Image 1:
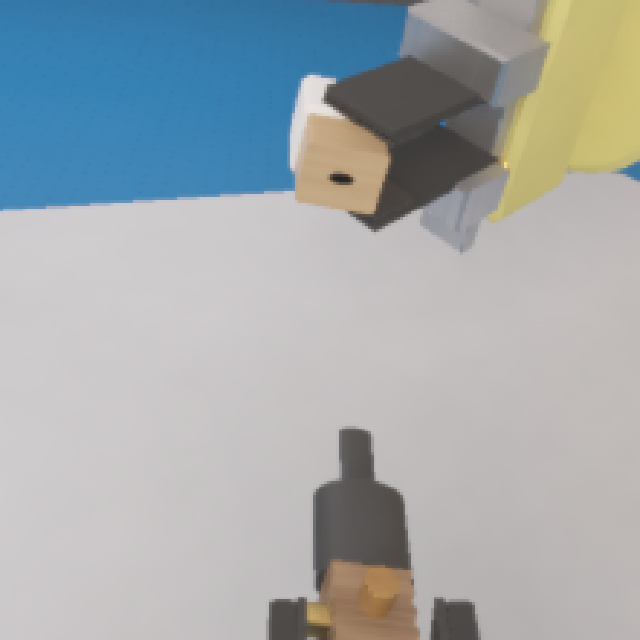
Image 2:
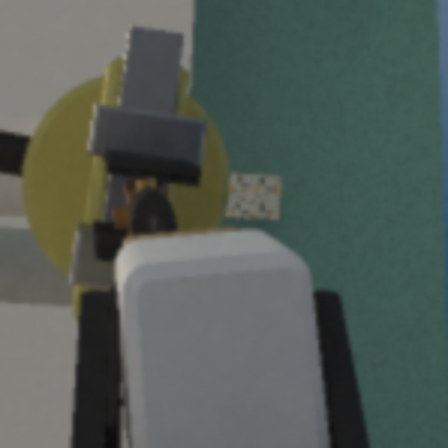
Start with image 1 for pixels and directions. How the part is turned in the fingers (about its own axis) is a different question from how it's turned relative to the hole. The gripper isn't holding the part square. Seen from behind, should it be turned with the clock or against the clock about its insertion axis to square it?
It should be turned against the clock.

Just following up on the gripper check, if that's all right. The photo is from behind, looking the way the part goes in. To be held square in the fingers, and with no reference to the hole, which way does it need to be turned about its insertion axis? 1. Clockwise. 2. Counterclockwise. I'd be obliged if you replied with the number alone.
2

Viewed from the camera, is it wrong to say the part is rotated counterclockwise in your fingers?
Yes

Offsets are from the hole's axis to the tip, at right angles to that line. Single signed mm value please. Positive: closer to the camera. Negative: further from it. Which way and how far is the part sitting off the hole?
-2.8

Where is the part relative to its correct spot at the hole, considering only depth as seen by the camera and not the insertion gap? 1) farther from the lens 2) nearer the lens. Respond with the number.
1

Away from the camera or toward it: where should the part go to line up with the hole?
Toward it
